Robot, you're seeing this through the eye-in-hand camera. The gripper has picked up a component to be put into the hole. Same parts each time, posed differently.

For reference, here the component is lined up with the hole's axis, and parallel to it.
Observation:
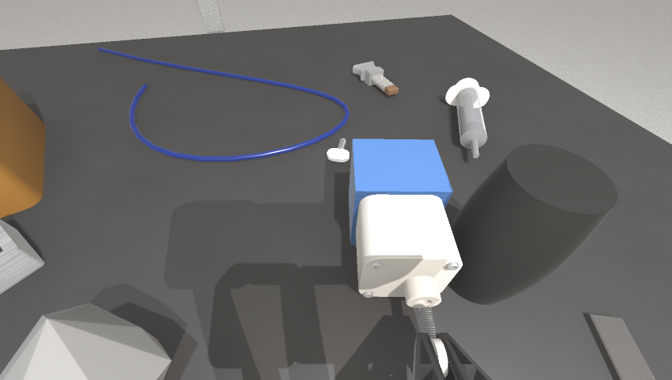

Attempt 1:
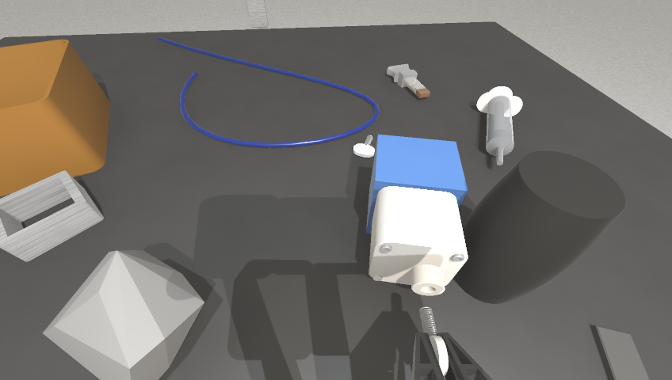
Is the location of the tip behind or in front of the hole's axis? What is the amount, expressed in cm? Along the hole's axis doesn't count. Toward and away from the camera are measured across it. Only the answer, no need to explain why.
In front, 0.4 cm
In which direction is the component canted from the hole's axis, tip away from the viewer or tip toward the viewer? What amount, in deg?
Away, 7 deg
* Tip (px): [425, 309]
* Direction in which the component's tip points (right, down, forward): [0.04, -0.64, 0.77]

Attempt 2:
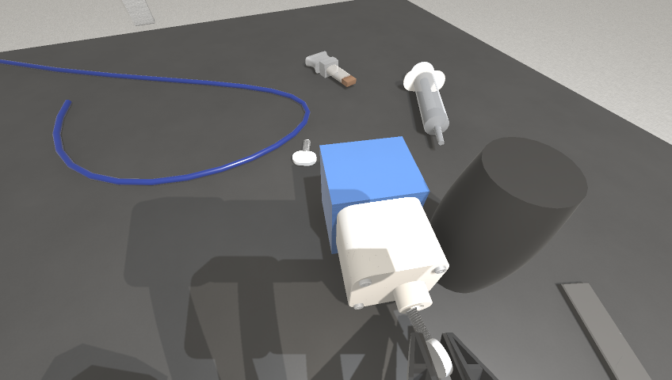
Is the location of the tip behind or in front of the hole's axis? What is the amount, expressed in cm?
In front, 0.3 cm
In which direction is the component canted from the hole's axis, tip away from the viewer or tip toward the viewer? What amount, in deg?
Toward, 7 deg
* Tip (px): [411, 309]
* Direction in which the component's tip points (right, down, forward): [-0.37, -0.76, 0.54]

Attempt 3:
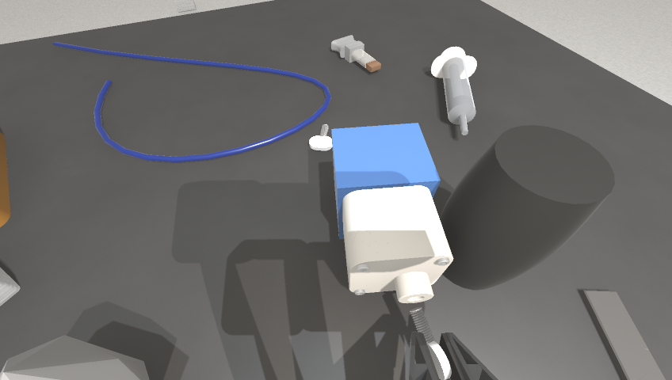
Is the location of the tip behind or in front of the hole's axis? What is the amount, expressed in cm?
0.0 cm
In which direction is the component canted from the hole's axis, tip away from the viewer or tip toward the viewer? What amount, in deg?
Toward, 19 deg
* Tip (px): [415, 309]
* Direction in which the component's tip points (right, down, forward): [-0.31, -0.89, 0.33]

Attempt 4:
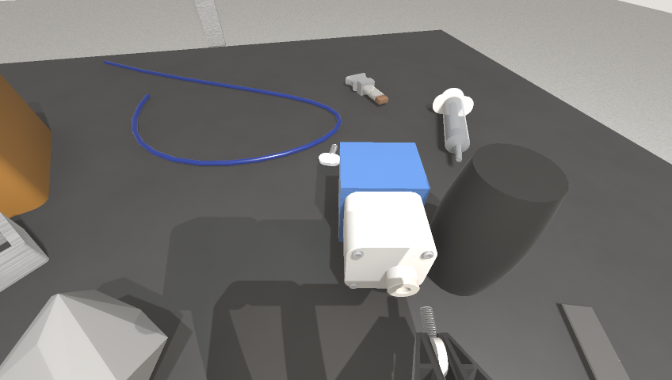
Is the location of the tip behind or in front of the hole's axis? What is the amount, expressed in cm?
In front, 0.3 cm
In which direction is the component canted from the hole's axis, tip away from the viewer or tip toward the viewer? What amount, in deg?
Away, 1 deg
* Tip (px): [425, 308]
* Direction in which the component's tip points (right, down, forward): [0.03, -0.72, 0.69]

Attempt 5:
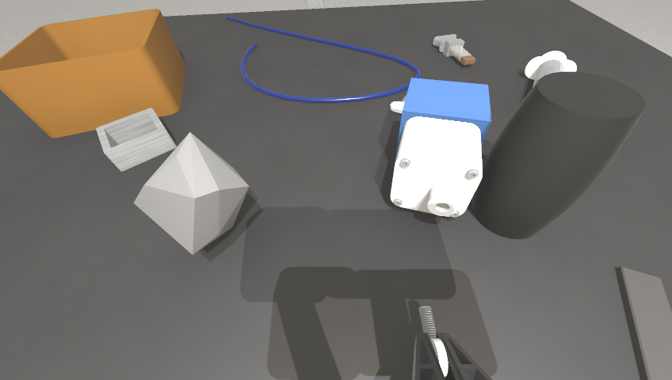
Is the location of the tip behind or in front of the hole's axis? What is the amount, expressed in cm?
Behind, 1.2 cm
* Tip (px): [424, 308]
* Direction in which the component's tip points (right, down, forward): [0.00, -0.75, 0.66]

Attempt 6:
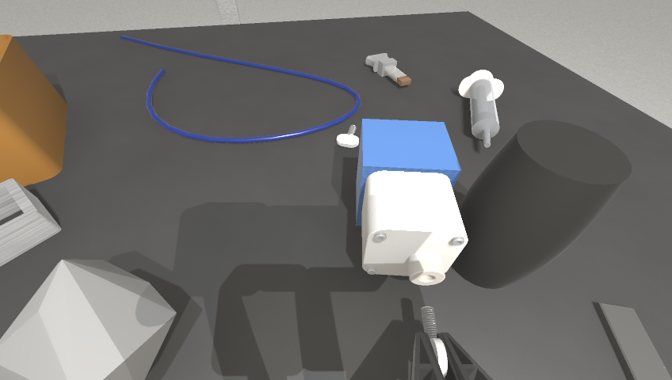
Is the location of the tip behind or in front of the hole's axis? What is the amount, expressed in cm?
Behind, 0.8 cm
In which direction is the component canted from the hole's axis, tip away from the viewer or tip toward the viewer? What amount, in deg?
0 deg
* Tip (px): [427, 308]
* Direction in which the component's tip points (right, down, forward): [0.06, -0.74, 0.66]

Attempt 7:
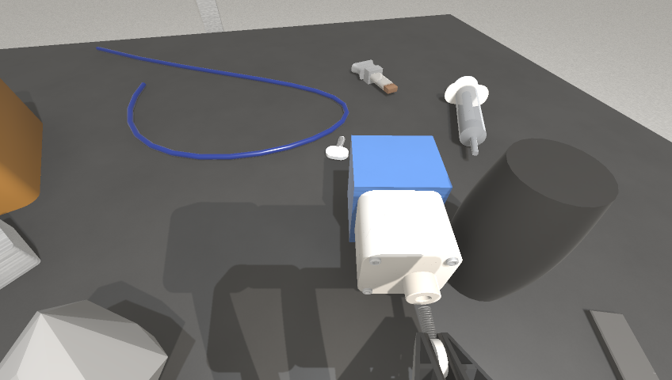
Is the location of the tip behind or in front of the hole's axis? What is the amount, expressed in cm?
Behind, 0.2 cm
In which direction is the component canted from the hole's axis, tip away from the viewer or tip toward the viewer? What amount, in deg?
Toward, 2 deg
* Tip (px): [424, 307]
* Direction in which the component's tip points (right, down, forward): [-0.02, -0.77, 0.64]
